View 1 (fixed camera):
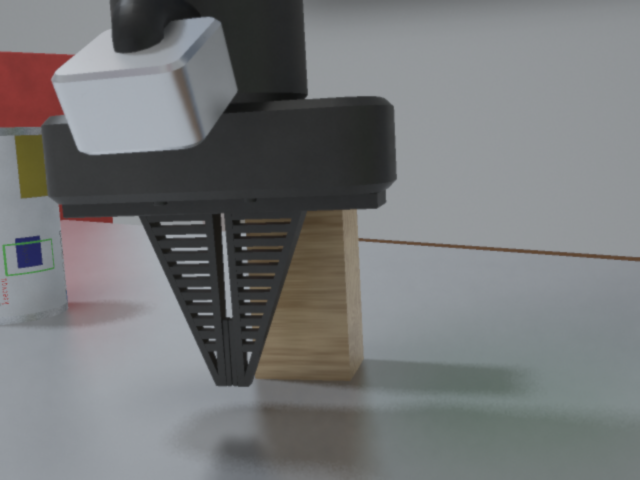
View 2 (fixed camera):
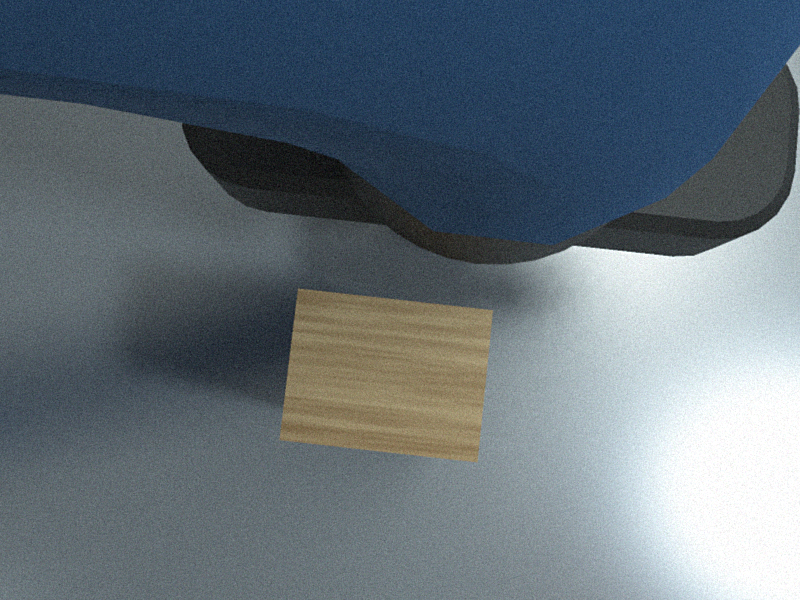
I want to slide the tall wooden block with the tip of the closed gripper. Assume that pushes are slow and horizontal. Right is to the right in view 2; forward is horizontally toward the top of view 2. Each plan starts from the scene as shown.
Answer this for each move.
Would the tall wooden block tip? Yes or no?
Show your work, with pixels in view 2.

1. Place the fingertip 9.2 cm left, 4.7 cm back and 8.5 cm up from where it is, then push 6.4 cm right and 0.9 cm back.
Center of mass: (389, 376)
Path: (87, 332) to (363, 371)
The push is 9.6 cm up, and the edge of the base is 2.2 cm past the center of mass.
Tipping takes table friction over about 0.2, and most tables have more.
Answer: Yes

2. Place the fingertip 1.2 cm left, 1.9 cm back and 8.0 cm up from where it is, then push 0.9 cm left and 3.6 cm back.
Center of mass: (389, 376)
Path: (429, 217) to (389, 367)
The push is 9.1 cm up, and the edge of the base is 1.8 cm past the center of mass.
Tipping takes table friction over about 0.2, and most tables have more.
Answer: Yes
